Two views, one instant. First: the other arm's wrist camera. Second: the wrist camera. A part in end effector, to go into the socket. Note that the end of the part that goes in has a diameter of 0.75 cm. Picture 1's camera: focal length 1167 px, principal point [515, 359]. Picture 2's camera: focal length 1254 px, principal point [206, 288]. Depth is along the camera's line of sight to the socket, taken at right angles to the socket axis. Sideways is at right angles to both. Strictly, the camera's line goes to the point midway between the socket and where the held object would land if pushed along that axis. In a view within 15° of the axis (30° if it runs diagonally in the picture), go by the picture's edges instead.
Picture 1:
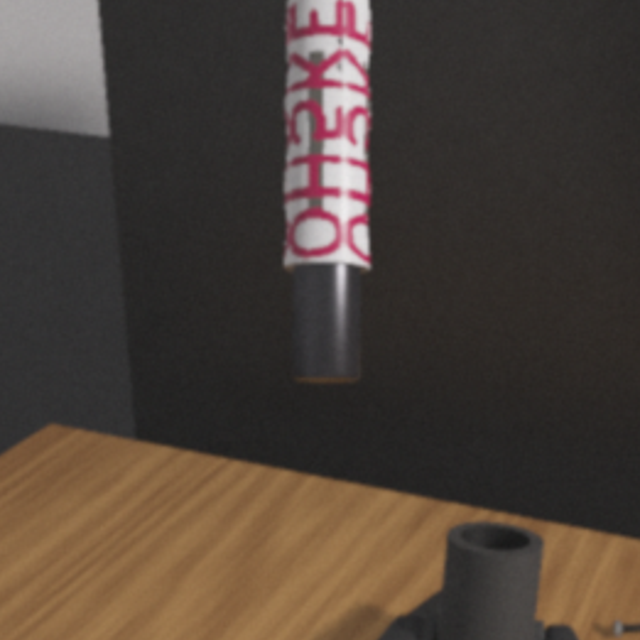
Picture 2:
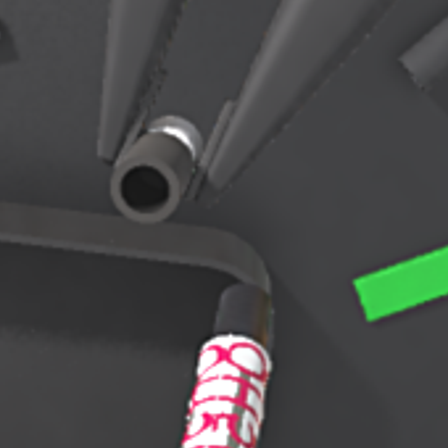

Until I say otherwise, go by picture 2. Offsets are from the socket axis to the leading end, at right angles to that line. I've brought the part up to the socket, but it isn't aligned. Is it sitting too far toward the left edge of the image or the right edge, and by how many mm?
The right edge, 20.7 mm
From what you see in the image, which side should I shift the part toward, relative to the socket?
The left
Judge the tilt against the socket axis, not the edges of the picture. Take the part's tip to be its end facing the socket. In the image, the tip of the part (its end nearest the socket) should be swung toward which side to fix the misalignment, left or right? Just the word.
right
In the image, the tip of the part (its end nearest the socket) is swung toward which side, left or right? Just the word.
left
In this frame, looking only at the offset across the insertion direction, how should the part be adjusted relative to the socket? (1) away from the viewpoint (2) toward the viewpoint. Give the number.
2
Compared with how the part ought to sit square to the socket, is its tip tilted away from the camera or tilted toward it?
Toward it
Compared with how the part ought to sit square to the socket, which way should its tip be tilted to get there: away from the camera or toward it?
Away from the camera
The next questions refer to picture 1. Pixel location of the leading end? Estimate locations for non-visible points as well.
[326, 379]
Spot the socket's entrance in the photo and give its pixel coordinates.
[495, 537]
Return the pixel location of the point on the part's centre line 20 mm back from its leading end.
[327, 203]
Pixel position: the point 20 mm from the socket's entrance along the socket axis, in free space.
[514, 361]
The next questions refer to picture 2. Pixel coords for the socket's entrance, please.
[145, 189]
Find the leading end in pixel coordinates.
[246, 302]
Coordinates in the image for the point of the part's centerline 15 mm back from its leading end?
[232, 375]
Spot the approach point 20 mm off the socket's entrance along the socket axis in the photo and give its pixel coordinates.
[115, 235]
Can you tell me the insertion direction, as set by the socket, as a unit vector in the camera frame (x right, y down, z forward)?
[0.16, -0.39, 0.91]
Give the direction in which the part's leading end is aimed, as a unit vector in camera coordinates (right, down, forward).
[0.15, -0.65, 0.75]
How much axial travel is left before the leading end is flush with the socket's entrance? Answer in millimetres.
15.1 mm
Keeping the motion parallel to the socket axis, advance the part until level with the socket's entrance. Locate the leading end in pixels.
[259, 263]
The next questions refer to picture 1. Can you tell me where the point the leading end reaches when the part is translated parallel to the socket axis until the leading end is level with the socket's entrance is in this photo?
[316, 509]
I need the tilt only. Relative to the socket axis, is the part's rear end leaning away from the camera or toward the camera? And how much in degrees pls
away, 16°
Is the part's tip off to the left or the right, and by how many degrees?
The right, 5°
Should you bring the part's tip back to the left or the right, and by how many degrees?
The left, 5°
